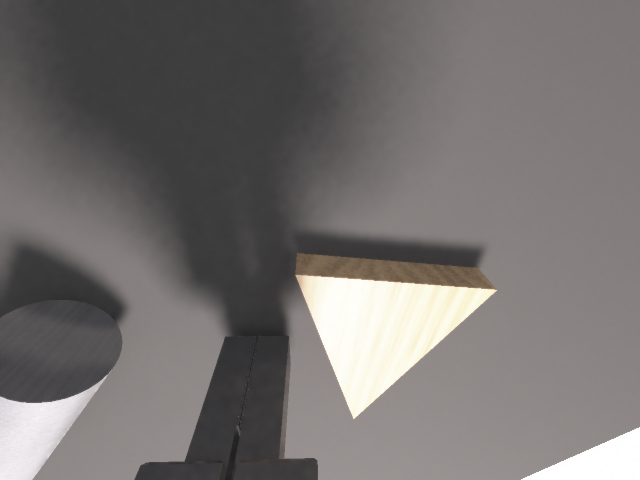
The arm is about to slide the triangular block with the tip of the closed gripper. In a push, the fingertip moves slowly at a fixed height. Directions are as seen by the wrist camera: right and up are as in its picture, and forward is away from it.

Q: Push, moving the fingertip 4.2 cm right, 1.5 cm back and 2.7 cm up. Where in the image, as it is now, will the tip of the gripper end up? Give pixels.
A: [360, 293]

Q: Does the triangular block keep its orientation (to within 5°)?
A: No
